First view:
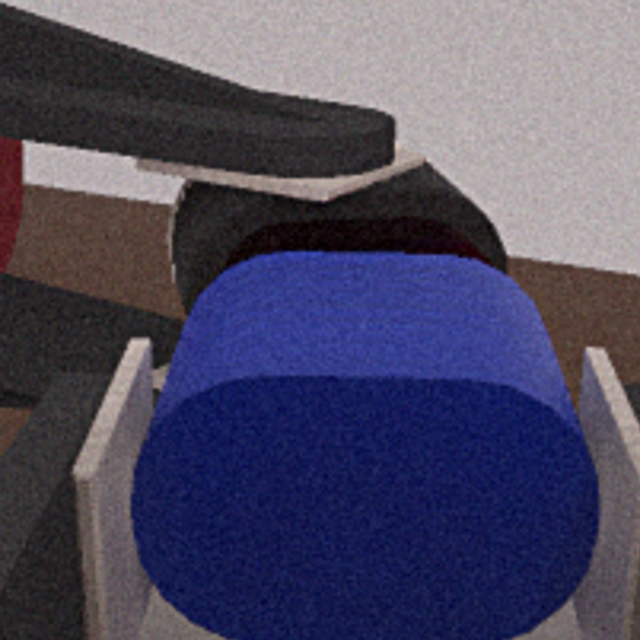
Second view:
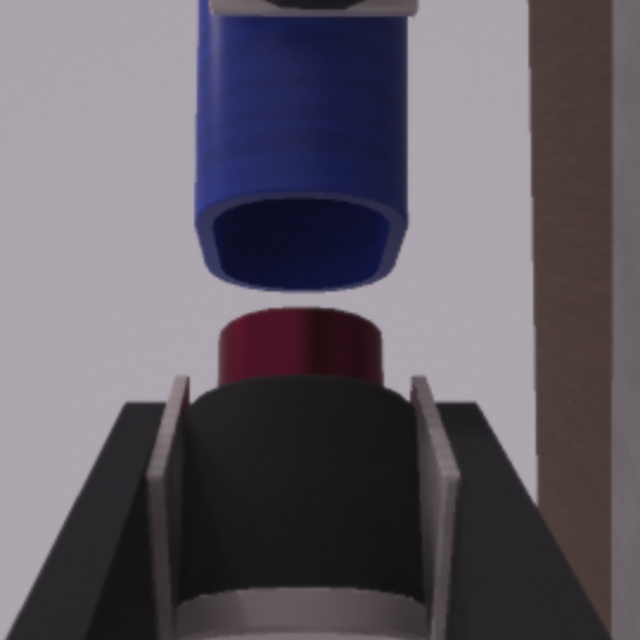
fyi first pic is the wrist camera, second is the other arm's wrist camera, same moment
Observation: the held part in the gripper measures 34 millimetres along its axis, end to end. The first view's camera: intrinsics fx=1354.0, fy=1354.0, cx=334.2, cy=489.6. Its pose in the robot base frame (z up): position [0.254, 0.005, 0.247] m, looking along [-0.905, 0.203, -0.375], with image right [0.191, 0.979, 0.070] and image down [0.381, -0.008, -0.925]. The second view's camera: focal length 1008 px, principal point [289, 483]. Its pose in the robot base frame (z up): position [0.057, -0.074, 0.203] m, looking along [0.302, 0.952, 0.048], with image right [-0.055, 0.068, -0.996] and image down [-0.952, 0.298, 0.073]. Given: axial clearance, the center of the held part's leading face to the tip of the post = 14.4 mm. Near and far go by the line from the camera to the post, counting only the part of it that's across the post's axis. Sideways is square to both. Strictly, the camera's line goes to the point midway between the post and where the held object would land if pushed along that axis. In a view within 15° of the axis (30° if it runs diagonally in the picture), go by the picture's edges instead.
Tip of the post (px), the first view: [367, 322]
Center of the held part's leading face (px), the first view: [364, 369]
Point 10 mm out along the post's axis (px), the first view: [387, 352]
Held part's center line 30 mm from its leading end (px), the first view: [364, 498]
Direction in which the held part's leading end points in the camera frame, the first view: [0.02, -0.44, 0.90]
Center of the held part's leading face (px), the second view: [300, 249]
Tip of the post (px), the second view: [299, 367]
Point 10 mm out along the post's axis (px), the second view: [299, 294]
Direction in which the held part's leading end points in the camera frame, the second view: [-0.01, 1.00, -0.10]
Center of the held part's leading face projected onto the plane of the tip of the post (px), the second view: [300, 356]
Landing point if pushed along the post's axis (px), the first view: [338, 324]
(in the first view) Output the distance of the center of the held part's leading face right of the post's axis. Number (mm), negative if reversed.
-3
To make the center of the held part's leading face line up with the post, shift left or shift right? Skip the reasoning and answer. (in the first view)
Right
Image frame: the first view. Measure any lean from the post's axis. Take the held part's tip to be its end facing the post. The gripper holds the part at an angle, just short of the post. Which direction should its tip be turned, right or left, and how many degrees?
Left, 10 degrees
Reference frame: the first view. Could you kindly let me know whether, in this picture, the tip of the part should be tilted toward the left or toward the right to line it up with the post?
The tip should be tilted toward the left.
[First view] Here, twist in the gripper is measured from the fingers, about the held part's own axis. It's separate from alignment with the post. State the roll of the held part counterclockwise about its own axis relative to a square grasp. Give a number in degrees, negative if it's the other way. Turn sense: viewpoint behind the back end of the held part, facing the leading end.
0
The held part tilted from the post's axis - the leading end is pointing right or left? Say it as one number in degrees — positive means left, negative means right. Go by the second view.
+1
